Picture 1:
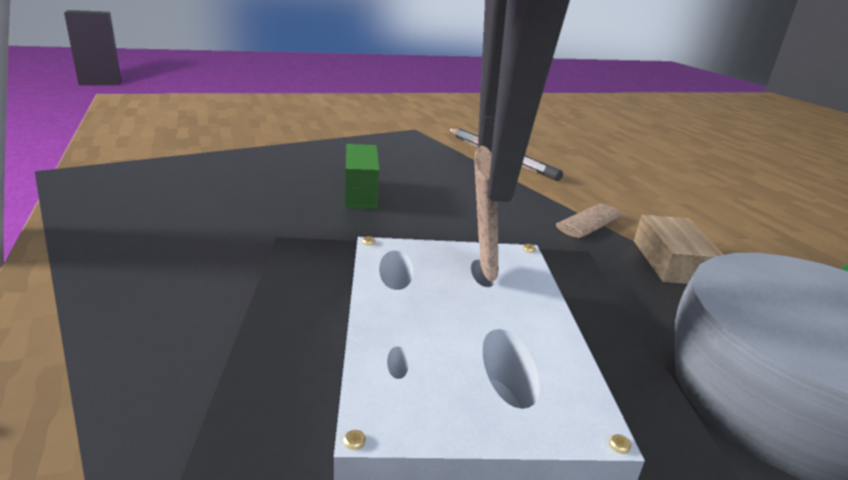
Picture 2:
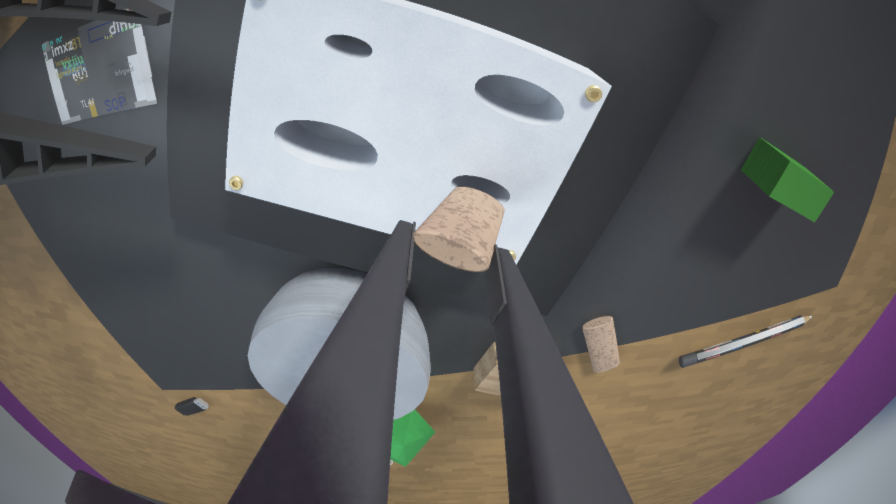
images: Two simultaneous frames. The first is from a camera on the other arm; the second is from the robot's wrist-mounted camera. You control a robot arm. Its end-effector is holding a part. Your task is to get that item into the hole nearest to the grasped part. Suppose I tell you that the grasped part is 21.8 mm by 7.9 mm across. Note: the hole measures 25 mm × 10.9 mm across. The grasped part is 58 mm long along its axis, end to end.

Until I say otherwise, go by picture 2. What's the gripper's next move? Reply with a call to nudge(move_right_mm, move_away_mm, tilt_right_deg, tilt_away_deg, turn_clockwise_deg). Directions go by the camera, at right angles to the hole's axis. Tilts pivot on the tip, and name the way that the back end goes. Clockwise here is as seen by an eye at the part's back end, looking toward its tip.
nudge(1.4, -1.7, 9, 19, 0)

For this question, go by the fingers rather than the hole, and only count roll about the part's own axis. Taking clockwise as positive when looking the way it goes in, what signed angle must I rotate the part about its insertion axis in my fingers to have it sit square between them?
-2°

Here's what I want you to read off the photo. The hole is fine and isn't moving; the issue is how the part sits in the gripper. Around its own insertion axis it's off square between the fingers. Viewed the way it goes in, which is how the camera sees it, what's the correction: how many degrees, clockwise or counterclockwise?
2 degrees counterclockwise
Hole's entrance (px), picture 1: [483, 272]
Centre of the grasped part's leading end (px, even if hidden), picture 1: [489, 264]
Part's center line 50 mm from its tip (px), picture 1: [485, 177]
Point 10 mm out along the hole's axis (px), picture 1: [485, 253]
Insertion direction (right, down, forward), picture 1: [-0.08, 0.88, 0.46]
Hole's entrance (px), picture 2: [481, 190]
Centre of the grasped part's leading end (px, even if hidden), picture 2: [478, 200]
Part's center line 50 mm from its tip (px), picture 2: [455, 242]
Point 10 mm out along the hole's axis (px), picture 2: [483, 203]
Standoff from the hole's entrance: 5.0 mm
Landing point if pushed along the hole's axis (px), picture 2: [478, 194]
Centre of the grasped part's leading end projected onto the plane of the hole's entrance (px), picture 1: [487, 273]
